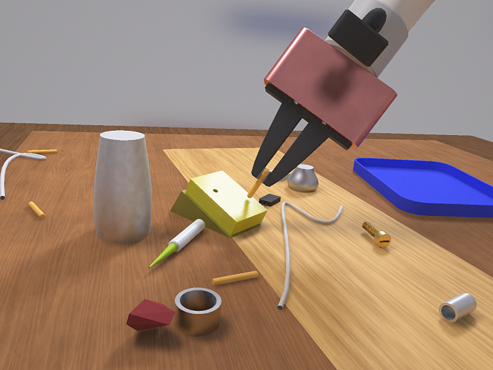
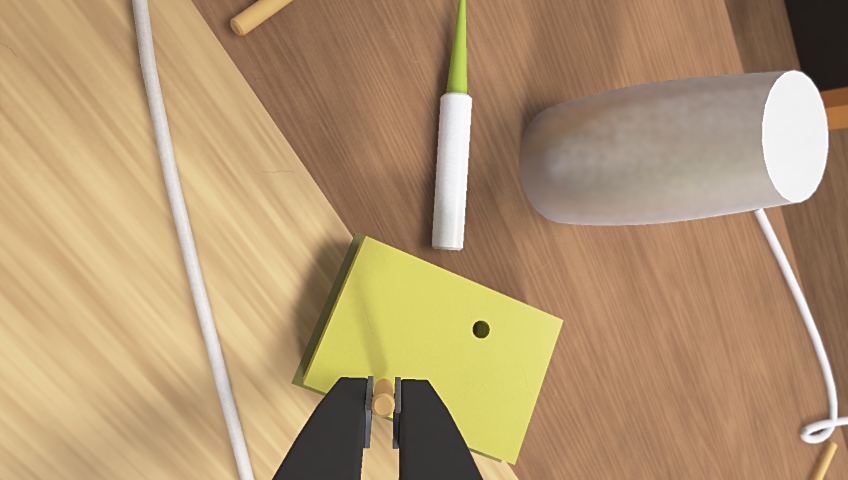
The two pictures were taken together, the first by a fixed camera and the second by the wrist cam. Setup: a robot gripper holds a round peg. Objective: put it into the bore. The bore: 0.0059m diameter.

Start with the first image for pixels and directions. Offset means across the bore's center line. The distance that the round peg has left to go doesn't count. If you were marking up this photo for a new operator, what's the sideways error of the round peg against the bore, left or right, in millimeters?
Right, 34 mm
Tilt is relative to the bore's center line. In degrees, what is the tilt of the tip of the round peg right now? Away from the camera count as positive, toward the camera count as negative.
+2°
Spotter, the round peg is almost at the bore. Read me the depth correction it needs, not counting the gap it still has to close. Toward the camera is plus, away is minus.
+12 mm
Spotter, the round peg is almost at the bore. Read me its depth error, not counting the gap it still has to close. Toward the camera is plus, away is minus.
-12 mm
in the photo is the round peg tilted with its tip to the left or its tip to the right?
left
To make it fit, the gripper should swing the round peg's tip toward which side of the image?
Right
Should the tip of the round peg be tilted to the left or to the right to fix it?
The tip should be tilted to the right.
